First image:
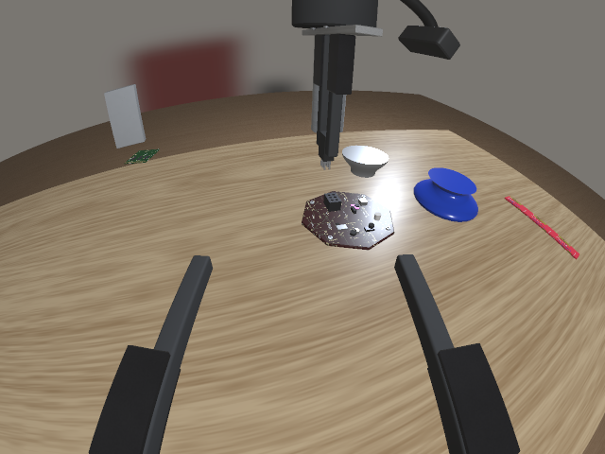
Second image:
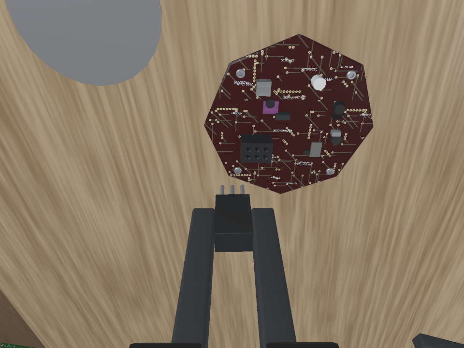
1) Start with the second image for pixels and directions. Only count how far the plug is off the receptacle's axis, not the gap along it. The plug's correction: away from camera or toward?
Toward the camera.
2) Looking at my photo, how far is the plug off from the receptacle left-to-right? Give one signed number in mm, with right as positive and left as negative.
-14.9 mm
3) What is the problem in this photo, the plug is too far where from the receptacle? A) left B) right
A
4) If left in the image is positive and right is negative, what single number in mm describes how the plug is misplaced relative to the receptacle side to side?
+14.9 mm
